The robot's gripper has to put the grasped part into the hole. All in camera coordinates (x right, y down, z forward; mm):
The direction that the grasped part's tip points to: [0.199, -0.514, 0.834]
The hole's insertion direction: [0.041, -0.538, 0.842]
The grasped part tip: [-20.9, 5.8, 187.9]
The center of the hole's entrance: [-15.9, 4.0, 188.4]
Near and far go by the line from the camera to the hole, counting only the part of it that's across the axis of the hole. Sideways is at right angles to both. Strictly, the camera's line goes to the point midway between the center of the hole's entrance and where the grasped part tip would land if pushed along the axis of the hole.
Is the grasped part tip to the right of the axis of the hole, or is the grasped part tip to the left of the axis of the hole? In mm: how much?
Left, 4.6 mm
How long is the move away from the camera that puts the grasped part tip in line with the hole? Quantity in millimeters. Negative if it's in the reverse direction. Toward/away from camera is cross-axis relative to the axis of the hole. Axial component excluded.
-2.3
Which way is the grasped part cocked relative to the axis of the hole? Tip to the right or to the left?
Right
